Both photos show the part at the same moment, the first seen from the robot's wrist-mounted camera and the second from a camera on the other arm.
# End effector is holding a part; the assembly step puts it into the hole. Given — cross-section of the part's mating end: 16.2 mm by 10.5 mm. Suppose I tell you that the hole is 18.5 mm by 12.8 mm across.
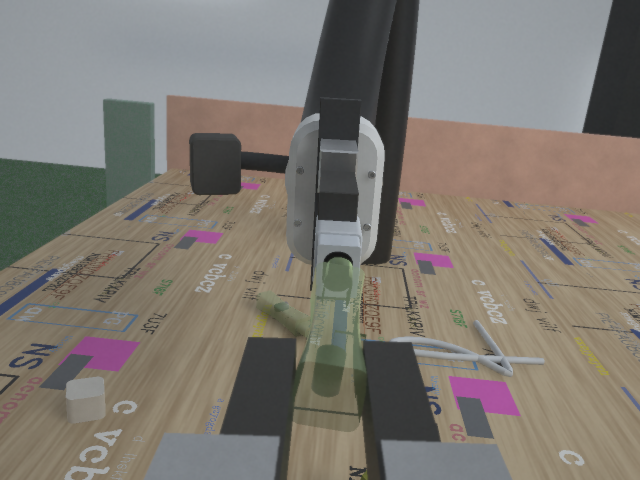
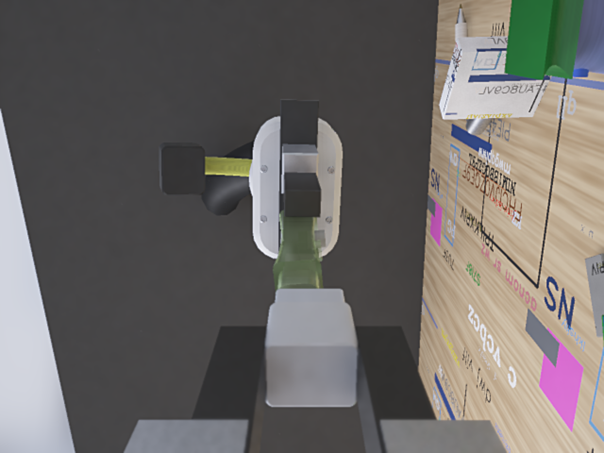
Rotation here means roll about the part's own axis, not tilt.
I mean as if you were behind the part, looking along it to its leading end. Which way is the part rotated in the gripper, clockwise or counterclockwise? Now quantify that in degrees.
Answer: Clockwise, 7°
